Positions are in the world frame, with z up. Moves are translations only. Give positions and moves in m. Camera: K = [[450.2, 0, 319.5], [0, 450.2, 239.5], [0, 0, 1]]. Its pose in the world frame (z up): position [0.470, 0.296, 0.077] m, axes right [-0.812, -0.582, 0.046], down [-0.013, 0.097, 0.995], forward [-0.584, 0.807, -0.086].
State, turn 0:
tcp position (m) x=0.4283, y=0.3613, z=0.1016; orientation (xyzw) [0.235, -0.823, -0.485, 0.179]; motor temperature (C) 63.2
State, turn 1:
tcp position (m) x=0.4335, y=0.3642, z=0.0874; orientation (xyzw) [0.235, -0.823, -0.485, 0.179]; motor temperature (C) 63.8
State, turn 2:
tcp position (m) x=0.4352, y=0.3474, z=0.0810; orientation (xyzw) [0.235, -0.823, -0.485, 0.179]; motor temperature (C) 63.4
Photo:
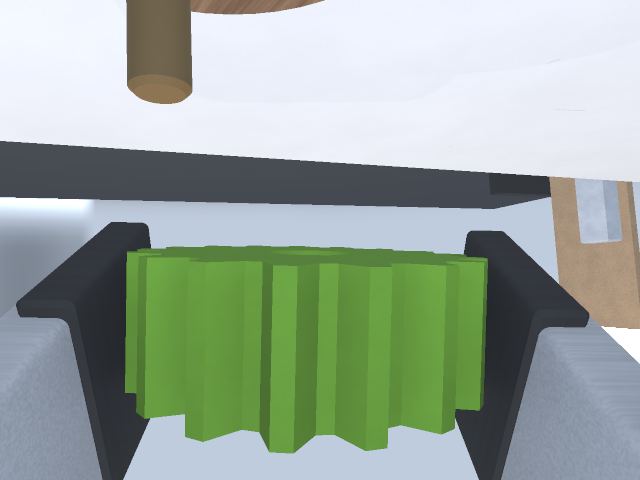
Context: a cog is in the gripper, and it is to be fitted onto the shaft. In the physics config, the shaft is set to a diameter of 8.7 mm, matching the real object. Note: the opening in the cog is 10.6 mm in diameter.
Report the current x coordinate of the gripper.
0.4352
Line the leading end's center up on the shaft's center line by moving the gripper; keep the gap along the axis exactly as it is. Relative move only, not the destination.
x=0.0120, y=0.0179, z=0.0000
